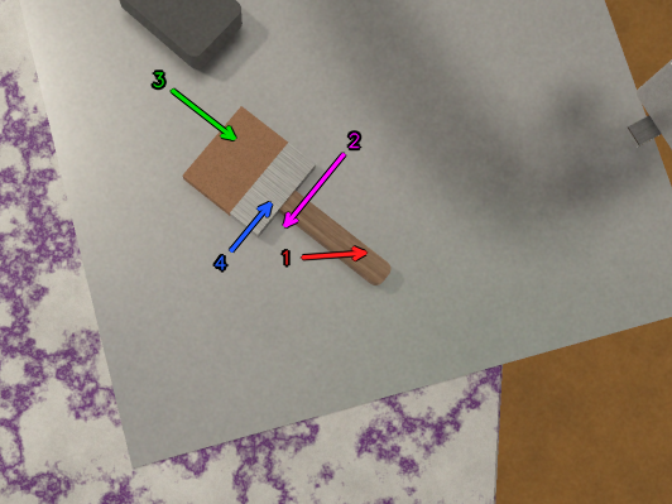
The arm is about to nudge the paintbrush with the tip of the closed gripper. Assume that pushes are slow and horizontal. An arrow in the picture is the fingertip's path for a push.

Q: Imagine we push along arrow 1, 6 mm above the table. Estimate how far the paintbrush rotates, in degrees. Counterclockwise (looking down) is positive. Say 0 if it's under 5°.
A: 14
